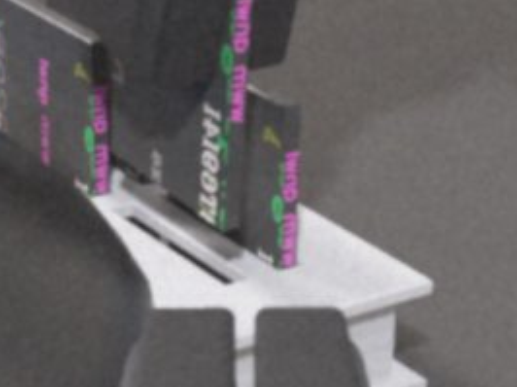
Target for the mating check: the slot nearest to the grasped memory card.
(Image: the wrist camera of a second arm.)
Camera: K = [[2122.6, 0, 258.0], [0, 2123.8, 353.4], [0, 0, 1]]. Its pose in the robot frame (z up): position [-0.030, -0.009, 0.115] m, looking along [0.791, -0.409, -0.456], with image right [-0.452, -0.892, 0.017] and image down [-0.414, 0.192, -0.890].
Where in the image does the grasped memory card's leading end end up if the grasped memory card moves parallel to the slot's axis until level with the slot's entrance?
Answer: [172, 248]

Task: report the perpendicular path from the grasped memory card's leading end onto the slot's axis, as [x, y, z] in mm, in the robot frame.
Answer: [1.3, -1.2, 0.0]

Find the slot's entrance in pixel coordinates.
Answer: [177, 242]

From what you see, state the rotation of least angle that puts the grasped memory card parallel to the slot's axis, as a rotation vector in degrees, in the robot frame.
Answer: [-1, 2, 0]

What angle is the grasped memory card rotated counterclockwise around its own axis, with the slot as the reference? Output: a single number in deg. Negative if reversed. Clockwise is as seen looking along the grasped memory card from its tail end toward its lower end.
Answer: 0

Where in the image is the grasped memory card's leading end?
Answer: [172, 189]

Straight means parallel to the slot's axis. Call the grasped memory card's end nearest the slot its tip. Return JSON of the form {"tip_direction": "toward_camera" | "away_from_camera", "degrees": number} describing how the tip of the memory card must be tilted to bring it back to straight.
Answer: {"tip_direction": "toward_camera", "degrees": 2}

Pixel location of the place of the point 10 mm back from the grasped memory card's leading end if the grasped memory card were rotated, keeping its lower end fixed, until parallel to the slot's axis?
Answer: [172, 105]

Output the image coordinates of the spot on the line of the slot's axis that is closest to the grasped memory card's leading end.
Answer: [177, 183]

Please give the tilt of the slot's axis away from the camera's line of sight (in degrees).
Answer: 66

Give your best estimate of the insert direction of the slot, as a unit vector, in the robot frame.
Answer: [0.00, 0.00, -1.00]

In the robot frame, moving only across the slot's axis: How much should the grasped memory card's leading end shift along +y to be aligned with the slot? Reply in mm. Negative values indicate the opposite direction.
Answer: -1.2

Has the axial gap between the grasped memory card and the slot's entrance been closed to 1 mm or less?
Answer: No

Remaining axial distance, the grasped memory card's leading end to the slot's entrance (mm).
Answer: 7.3 mm

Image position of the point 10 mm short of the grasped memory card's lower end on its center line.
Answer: [176, 106]

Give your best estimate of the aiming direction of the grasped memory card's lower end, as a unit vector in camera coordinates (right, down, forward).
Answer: [-0.06, 0.88, 0.48]

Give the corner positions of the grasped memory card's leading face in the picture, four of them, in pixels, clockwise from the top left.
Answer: [111, 152], [126, 149], [238, 228], [222, 232]

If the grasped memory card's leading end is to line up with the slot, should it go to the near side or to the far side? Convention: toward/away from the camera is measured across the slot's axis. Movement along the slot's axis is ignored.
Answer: Far side

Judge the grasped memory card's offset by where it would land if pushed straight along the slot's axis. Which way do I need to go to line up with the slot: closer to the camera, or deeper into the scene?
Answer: Deeper into the scene.

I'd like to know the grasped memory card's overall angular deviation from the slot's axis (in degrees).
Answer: 3
